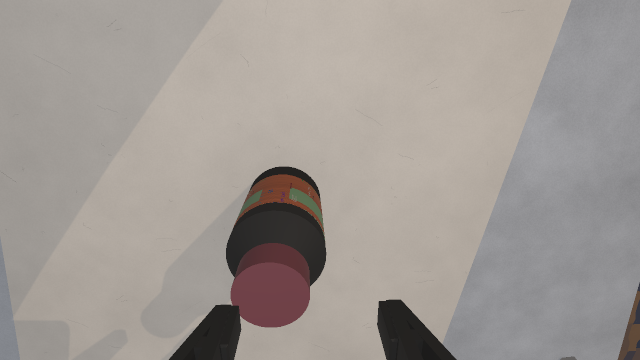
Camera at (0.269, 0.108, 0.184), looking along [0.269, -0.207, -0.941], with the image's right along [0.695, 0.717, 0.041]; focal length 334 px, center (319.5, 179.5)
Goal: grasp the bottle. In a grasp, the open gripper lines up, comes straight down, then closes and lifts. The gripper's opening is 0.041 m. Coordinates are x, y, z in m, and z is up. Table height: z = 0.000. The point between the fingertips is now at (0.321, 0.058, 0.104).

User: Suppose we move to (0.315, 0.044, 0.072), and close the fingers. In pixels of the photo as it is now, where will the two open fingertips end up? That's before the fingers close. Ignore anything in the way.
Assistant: (220, 271) and (325, 268)

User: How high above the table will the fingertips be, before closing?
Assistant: 0.072 m

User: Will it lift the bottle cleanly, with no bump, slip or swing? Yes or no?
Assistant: Yes
